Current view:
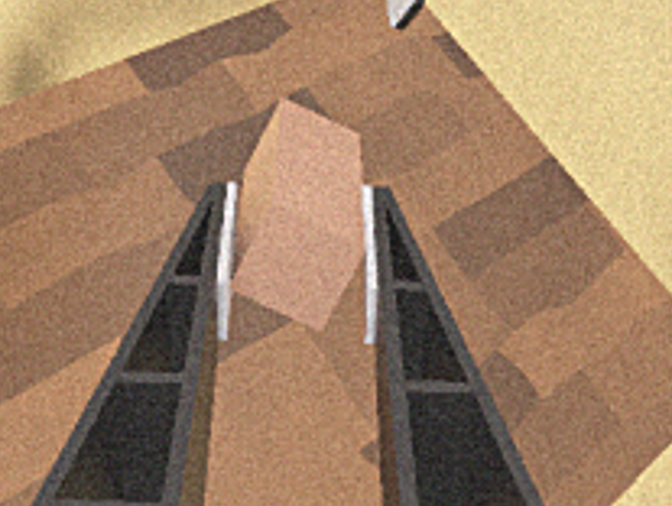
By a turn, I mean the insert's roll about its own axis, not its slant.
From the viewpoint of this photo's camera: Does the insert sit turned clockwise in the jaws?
yes
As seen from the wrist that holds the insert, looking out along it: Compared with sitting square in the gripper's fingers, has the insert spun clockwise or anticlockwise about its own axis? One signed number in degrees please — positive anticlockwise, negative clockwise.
-26
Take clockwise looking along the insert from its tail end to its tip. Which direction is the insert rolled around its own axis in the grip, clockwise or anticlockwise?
clockwise
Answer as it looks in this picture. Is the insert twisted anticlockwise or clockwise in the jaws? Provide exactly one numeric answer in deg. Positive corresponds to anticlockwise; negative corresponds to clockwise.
-26
